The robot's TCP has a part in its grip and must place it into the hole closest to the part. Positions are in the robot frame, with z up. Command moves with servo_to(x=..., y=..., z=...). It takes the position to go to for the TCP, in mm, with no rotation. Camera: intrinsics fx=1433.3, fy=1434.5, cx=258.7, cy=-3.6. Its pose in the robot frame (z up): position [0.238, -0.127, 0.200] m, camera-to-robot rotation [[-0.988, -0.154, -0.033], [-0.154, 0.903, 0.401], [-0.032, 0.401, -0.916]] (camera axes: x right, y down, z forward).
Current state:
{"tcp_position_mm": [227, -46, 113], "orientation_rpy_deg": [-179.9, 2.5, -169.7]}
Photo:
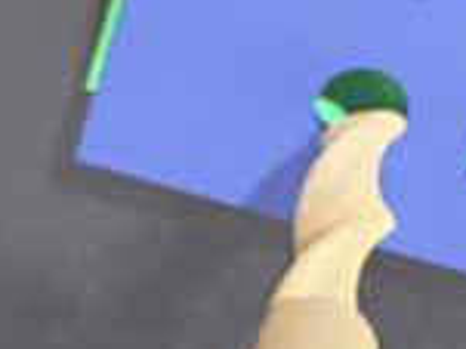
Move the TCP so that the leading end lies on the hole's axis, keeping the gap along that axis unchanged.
servo_to(x=227, y=-46, z=113)
